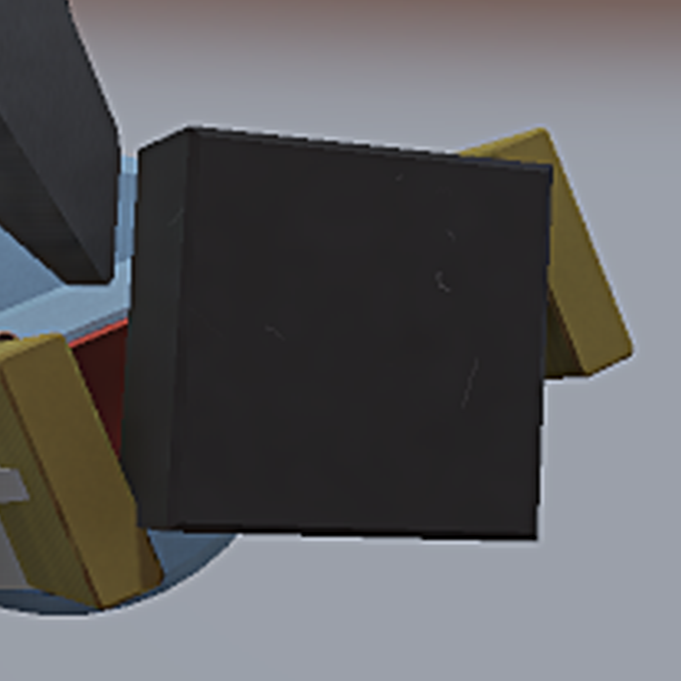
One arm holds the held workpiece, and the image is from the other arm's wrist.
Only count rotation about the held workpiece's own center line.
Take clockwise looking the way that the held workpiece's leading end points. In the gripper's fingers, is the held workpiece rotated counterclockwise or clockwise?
Counterclockwise
